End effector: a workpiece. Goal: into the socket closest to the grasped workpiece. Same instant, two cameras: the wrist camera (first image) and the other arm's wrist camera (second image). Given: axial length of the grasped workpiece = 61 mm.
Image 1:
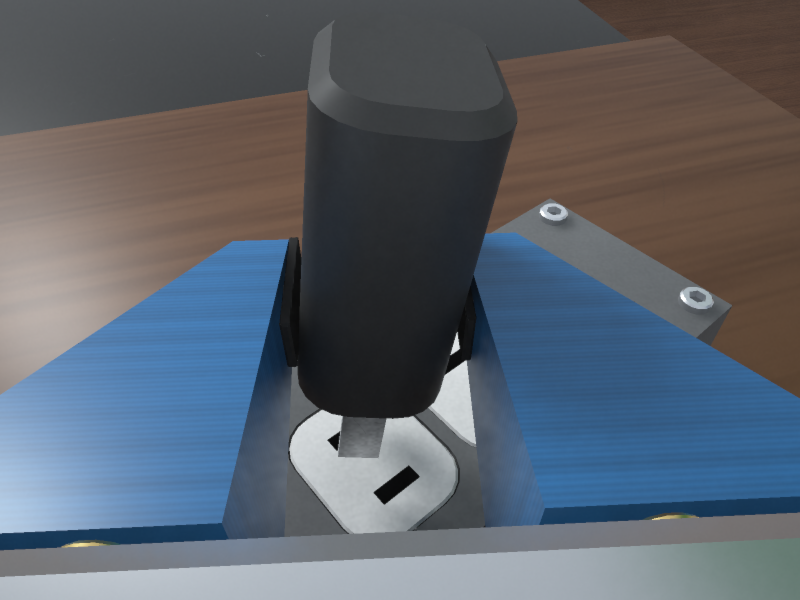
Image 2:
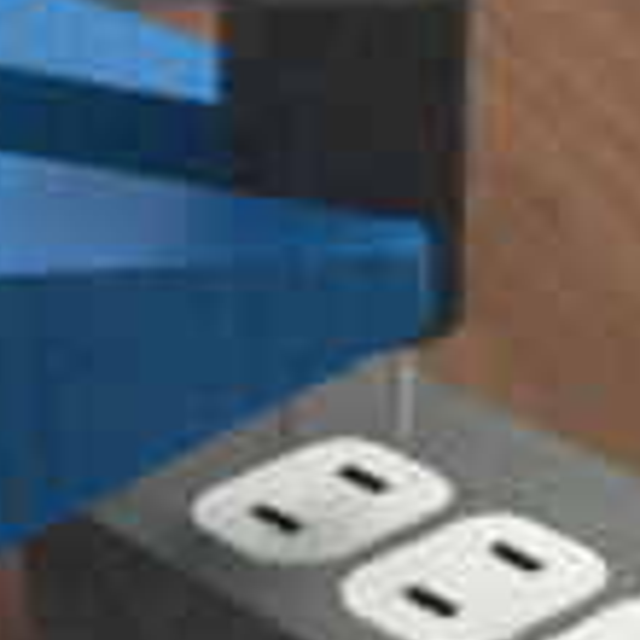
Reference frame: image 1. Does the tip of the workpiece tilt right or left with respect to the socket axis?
Left
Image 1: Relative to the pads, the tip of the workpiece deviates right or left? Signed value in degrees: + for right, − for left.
-8
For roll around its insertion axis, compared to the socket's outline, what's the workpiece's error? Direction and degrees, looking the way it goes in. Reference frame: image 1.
Clockwise 37°
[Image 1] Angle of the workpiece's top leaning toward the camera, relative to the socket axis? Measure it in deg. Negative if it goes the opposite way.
-1
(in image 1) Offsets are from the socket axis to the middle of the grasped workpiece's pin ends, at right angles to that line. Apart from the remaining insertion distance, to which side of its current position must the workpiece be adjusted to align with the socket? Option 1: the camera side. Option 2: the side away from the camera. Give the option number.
1
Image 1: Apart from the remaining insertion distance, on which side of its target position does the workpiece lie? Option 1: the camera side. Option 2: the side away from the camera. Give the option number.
2
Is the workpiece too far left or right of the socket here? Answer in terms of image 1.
left
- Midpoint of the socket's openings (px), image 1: (372, 458)
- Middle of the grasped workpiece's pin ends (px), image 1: (357, 421)
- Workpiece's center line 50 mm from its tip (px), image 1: (398, 151)
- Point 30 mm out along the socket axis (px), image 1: (365, 340)
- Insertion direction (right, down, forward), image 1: [0.00, 0.70, 0.71]
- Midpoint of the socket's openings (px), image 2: (320, 498)
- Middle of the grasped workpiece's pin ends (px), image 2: (345, 437)
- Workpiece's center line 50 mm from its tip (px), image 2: (341, 37)
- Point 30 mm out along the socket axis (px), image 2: (306, 253)
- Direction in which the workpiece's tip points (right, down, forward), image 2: [-0.07, 0.79, 0.60]
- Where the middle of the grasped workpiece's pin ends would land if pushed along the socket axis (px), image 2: (347, 487)
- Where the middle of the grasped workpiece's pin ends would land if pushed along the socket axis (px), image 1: (359, 442)
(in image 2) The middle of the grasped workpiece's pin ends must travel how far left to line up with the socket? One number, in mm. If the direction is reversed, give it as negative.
3
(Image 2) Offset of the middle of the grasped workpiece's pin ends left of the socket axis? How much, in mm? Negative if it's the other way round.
-3
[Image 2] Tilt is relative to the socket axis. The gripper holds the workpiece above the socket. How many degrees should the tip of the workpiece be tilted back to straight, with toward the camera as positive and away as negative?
+8°
